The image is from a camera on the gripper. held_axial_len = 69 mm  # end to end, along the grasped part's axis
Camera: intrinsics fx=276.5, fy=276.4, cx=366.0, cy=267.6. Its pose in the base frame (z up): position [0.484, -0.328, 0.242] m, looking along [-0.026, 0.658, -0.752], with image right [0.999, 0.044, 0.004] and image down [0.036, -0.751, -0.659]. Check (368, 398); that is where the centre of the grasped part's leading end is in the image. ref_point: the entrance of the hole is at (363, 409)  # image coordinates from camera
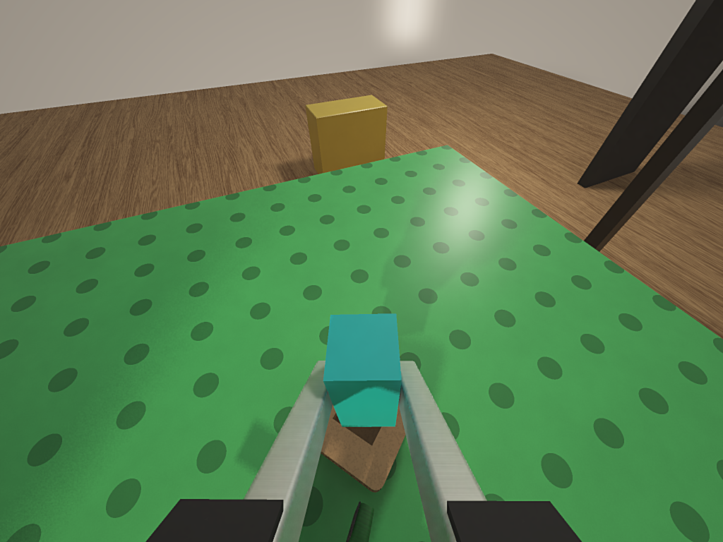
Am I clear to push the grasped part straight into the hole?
Not yet. Swing the grasped part's back end 3° right, pivoting on its lower end. Turn it 30° clockwise, as seen from its back end. Move the grasped part 3.0 mm left and 2.5 mm up in the image. Then push it straight in.
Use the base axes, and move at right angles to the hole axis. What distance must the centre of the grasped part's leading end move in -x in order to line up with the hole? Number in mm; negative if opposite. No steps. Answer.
+3.1
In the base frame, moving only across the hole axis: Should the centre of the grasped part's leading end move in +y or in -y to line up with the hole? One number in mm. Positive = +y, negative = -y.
+2.3
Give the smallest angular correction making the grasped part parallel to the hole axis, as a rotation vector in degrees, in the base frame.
[2, 3, 0]
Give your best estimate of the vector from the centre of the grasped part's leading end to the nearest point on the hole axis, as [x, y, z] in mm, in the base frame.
[-3.1, 2.3, 0.0]
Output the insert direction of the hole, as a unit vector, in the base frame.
[0.00, 0.00, -1.00]
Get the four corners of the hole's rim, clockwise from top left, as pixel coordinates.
(356, 378), (393, 401), (372, 445), (332, 418)
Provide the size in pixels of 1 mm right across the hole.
1.4
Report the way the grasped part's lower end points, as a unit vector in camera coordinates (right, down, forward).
[0.04, 0.68, 0.73]
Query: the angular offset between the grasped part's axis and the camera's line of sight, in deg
18°
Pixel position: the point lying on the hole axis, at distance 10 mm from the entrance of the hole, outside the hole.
(363, 405)
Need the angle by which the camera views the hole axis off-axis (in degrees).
14°
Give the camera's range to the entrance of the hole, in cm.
22.0 cm
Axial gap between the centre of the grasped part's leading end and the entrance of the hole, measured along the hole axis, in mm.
Can't tell exactly when looking along the axis: probably 15 to 38 mm. A look from the side would help.
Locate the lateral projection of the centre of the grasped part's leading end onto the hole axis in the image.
(363, 394)
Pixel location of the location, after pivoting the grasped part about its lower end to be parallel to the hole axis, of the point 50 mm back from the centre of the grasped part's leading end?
(369, 366)
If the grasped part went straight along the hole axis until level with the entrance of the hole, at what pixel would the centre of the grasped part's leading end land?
(368, 413)
